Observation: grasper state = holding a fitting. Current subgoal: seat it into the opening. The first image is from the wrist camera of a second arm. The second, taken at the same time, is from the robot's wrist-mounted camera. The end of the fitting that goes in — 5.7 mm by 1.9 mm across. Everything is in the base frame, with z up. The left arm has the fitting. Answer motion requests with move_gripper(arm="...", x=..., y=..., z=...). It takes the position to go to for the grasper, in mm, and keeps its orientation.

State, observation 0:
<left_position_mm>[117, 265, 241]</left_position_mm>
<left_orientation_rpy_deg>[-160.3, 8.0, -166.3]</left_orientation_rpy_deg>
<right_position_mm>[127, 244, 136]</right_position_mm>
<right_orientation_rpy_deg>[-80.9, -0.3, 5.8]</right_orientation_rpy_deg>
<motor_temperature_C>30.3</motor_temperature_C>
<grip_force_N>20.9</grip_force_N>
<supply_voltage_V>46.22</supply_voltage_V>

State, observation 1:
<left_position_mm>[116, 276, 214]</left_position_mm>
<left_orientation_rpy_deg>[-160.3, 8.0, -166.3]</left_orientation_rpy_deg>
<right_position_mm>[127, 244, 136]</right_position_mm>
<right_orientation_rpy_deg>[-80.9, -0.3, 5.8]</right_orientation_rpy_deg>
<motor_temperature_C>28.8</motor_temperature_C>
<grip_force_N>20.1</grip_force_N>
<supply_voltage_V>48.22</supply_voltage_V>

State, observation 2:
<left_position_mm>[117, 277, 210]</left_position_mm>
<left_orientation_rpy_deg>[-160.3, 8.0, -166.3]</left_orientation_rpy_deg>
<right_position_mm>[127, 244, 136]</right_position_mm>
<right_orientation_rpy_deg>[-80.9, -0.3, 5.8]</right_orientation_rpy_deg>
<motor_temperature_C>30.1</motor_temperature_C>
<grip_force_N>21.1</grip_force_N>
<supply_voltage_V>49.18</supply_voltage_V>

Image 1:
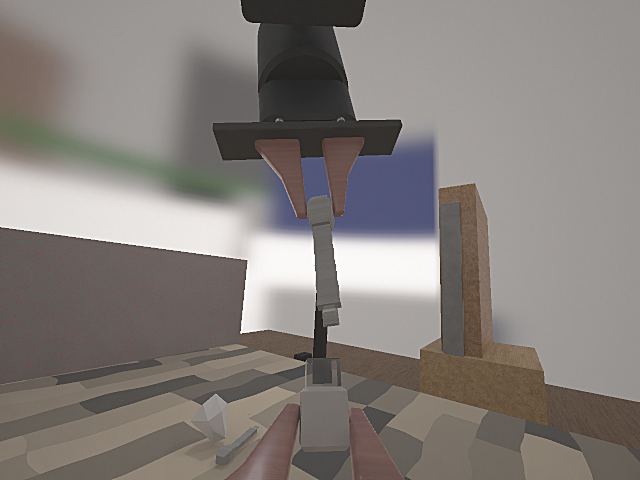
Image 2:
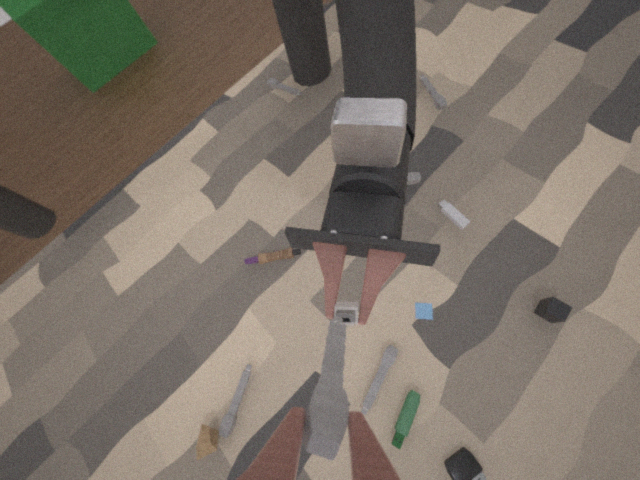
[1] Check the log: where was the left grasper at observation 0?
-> [117, 265, 241]

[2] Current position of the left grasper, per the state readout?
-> [117, 277, 210]

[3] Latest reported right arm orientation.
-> [-80.9, -0.3, 5.8]

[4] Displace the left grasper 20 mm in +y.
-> move_gripper(arm="left", x=117, y=297, z=210)
